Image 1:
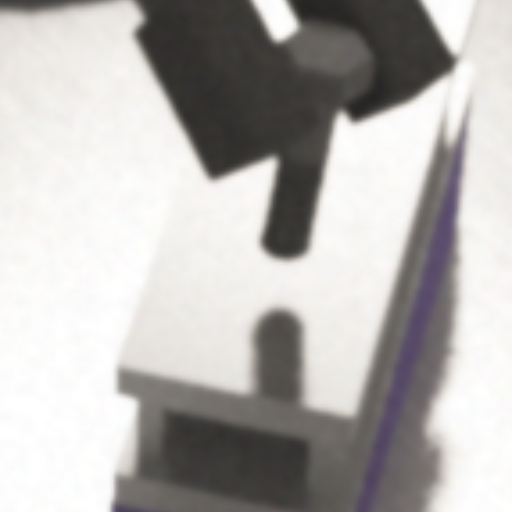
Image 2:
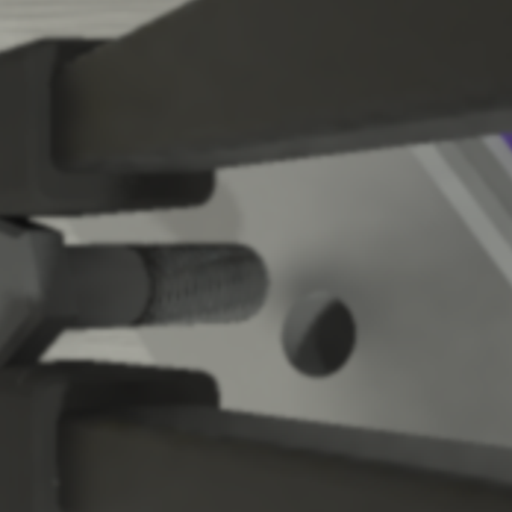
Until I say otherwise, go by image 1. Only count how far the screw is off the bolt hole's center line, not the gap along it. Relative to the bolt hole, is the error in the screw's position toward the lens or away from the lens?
Toward the lens
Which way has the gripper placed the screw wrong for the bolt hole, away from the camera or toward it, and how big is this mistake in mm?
Toward the camera, 5.3 mm.
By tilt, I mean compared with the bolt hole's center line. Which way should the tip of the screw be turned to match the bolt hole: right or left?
Right
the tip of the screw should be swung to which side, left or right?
right
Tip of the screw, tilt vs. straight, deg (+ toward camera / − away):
3°
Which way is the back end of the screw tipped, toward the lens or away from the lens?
Away from the lens
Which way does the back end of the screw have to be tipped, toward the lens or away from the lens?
Toward the lens
